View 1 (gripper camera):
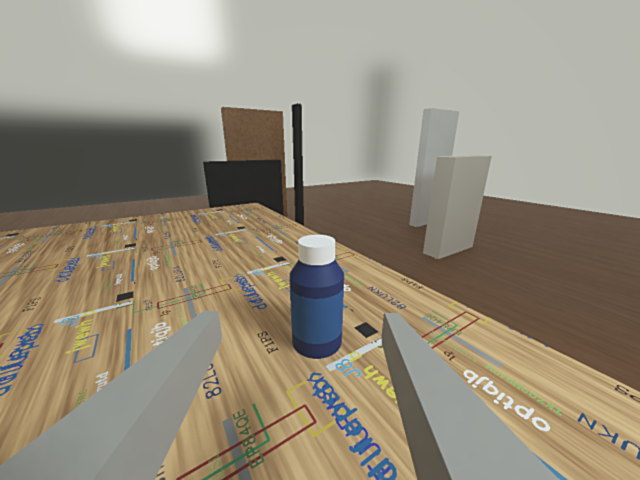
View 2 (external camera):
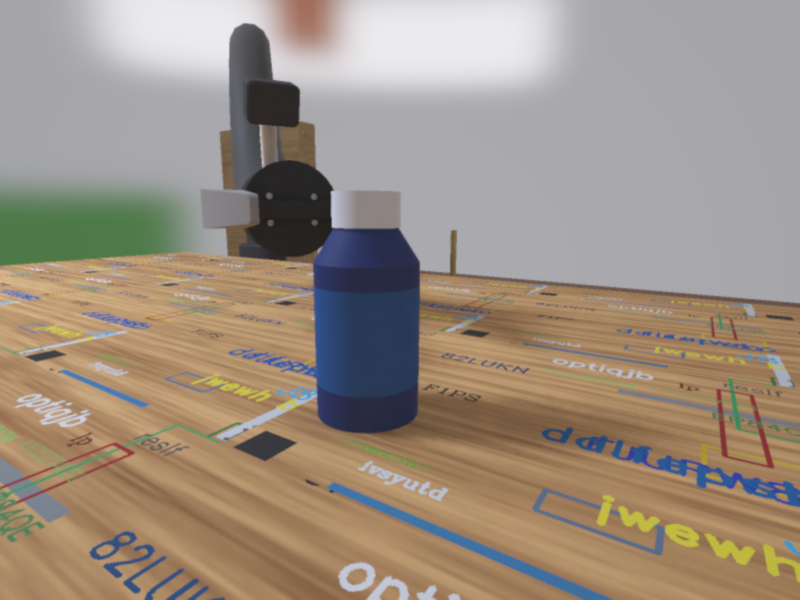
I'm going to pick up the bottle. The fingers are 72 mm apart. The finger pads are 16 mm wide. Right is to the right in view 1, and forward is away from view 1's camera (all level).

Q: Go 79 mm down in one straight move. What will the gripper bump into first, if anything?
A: The table
